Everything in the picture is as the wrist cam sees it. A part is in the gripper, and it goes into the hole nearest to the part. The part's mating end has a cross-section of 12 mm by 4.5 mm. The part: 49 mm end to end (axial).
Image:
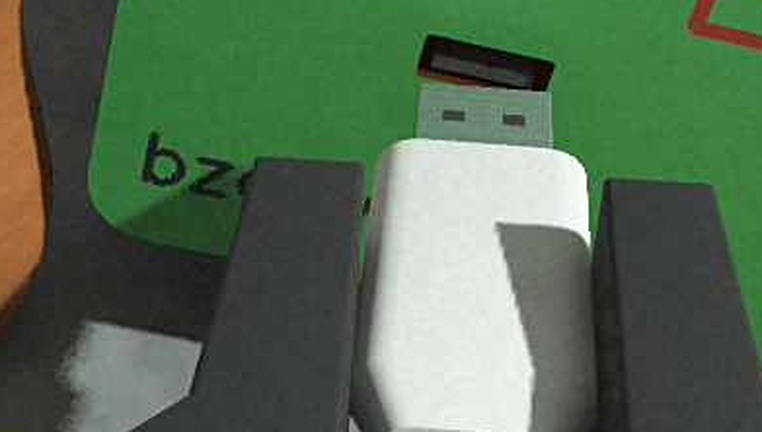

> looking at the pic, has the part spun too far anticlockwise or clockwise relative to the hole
anticlockwise

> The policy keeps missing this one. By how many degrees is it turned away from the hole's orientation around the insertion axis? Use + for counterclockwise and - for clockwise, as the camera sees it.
11.0°

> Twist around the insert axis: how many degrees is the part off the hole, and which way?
11.0°, counterclockwise

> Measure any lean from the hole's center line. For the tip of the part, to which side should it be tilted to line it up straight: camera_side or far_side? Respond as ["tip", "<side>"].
["tip", "camera_side"]
